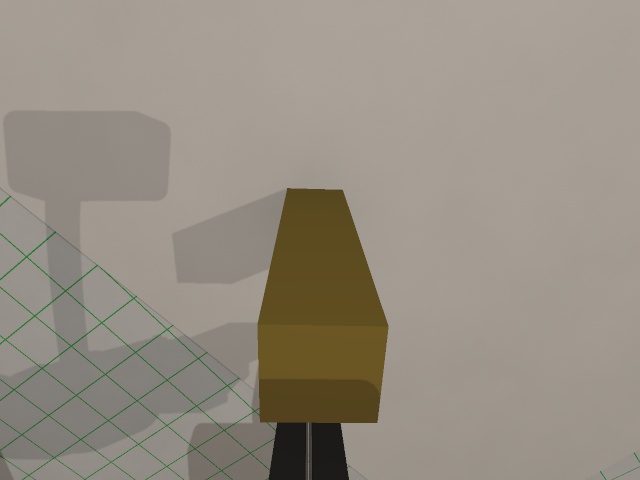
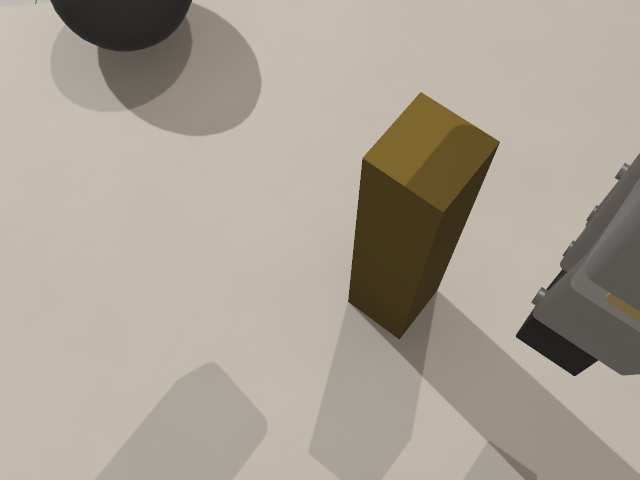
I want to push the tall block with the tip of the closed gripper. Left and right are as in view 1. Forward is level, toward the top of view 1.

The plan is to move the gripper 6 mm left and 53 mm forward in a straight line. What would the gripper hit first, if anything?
The tall block
